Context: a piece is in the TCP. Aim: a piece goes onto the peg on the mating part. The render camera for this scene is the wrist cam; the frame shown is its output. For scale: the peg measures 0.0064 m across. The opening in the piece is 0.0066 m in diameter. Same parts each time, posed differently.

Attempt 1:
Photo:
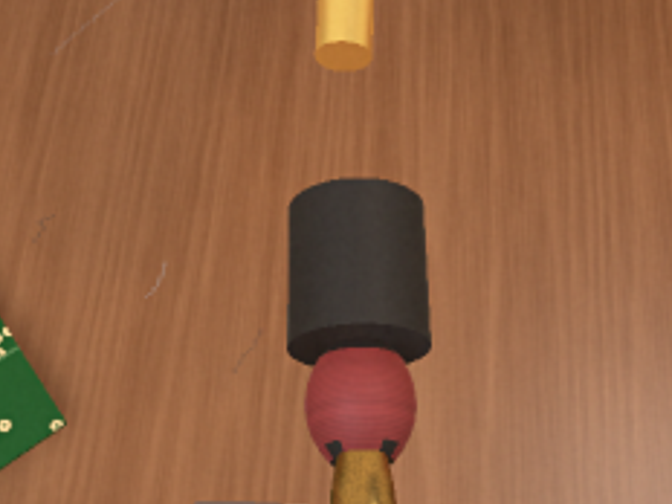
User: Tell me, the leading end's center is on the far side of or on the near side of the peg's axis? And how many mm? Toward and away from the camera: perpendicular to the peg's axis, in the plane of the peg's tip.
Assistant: 2.2 mm to the far side
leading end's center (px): [356, 206]
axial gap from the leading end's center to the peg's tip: 16.9 mm

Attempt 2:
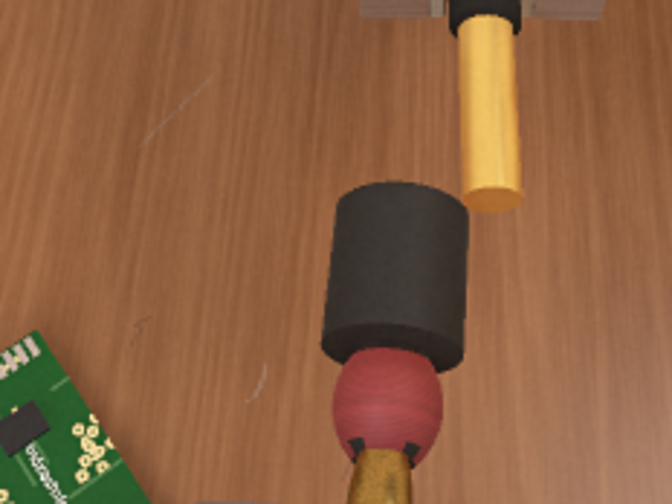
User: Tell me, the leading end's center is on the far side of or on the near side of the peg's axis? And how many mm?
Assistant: 1.1 mm to the near side
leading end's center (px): [402, 212]
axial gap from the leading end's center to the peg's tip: 1.9 mm

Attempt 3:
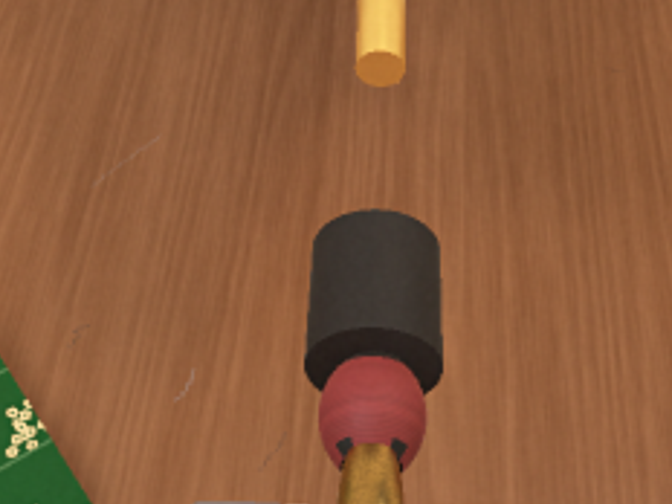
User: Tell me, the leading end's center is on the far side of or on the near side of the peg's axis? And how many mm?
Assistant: 0.0 mm
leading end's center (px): [376, 248]
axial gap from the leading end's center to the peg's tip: 28.7 mm

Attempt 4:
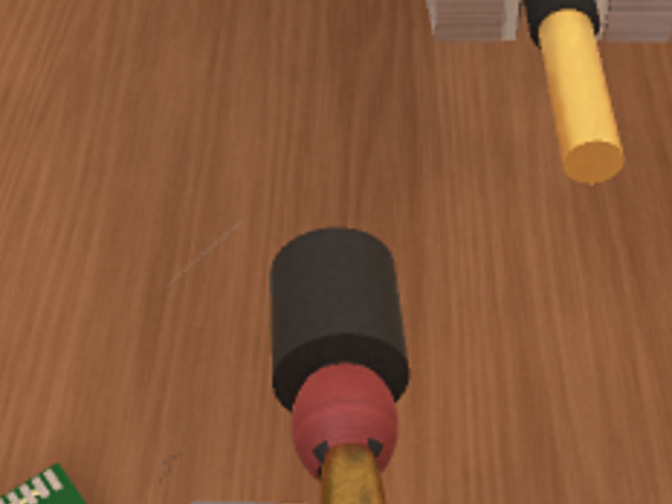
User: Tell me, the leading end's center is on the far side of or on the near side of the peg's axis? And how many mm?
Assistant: 13.1 mm to the far side
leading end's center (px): [332, 270]
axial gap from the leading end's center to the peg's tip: 0.8 mm

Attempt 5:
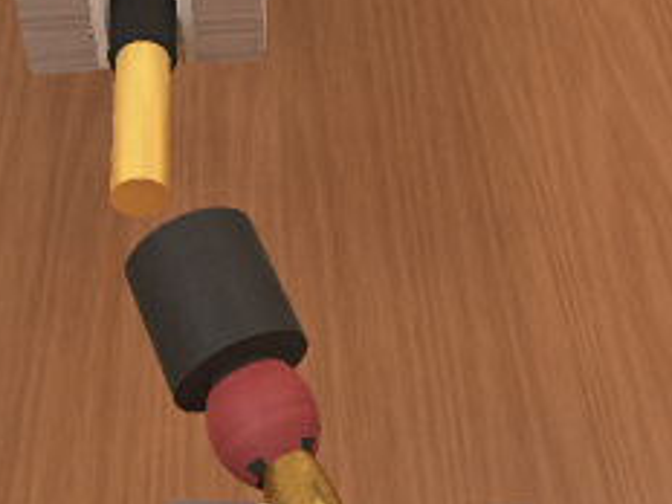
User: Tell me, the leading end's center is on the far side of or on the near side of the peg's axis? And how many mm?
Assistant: 0.2 mm to the far side
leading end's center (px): [188, 247]
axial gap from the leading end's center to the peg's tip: 6.8 mm

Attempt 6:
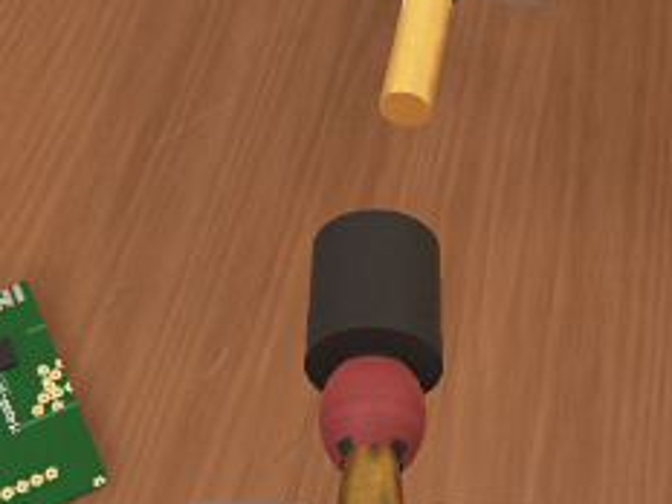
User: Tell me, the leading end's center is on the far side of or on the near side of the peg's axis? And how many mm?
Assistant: 0.1 mm to the near side
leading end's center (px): [376, 248]
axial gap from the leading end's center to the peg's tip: 20.4 mm

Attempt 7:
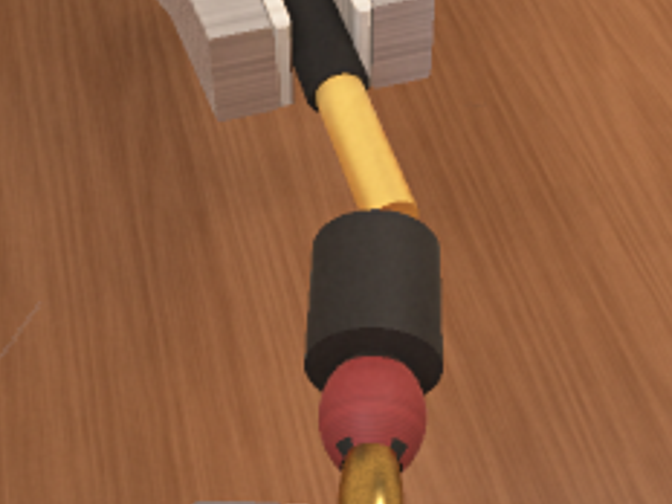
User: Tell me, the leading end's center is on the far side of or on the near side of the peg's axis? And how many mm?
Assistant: 2.2 mm to the near side
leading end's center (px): [376, 248]
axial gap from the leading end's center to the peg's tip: 4.3 mm

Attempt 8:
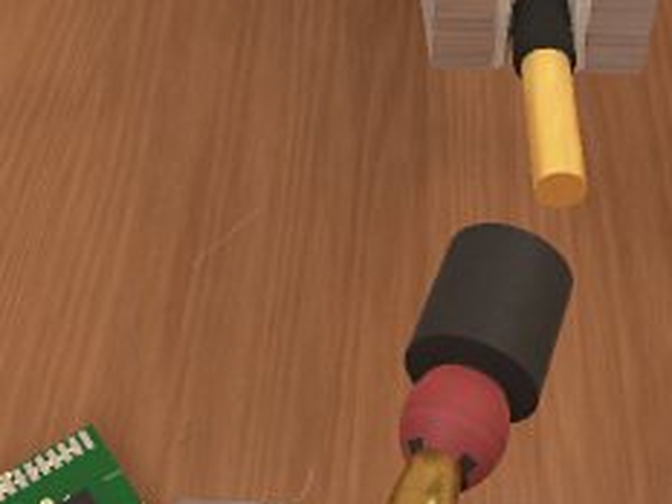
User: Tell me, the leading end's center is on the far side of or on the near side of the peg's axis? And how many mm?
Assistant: 5.5 mm to the near side
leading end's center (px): [510, 266]
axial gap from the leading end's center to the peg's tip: 14.8 mm
